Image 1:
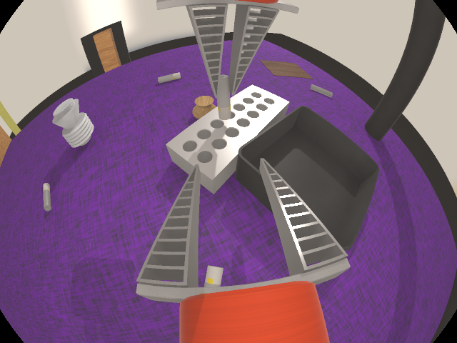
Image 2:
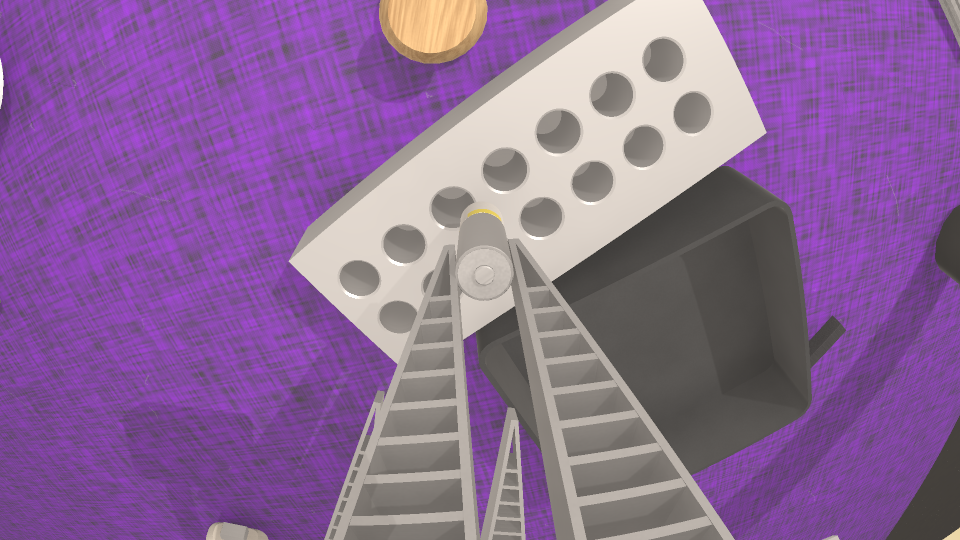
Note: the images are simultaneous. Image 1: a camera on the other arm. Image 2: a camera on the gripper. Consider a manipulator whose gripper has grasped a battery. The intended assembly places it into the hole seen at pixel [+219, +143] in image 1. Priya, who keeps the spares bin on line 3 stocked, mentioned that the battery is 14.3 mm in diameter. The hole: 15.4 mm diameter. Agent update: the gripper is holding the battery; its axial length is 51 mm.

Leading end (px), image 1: (225, 117)
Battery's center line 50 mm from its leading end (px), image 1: (221, 76)
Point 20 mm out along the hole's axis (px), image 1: (219, 129)
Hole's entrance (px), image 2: (443, 287)
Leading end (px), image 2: (481, 221)
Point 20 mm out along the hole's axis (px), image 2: (443, 316)
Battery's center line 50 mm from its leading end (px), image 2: (484, 274)
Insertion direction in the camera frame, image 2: [-0.07, -0.48, 0.87]
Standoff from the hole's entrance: 9.5 mm
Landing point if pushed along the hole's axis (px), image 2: (479, 211)
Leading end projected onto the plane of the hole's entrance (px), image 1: (224, 123)

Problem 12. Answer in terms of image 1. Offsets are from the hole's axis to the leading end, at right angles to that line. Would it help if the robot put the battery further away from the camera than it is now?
No

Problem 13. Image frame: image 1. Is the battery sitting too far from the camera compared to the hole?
Yes

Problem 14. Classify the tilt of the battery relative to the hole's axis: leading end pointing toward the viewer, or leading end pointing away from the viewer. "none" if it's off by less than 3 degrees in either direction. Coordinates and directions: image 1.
Toward

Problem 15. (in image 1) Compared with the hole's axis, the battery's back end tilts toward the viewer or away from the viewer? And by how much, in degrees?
Away, 7 degrees

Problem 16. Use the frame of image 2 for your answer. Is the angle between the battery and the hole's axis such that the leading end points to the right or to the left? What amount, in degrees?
Right, 3 degrees

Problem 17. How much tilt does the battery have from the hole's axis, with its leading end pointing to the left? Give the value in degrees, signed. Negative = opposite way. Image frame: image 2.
-3
